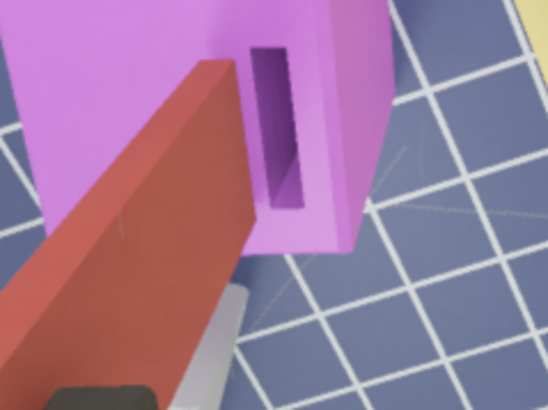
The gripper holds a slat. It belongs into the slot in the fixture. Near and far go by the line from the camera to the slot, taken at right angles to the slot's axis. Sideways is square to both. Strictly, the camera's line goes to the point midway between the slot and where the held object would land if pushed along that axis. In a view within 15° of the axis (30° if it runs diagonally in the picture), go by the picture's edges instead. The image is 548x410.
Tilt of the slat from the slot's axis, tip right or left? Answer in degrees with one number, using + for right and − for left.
0
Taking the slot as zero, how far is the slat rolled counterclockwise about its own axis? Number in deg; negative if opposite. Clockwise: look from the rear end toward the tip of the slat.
0
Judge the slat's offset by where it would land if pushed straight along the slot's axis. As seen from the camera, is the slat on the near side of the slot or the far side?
far
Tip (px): (230, 141)
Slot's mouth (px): (278, 130)
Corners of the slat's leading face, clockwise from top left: (200, 58), (235, 57), (257, 219), (224, 220)
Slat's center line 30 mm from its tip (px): (122, 315)
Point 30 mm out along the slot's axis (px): (189, 298)
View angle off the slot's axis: 34°
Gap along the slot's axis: 0.16 cm
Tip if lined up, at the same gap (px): (274, 137)
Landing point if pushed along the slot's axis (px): (234, 135)
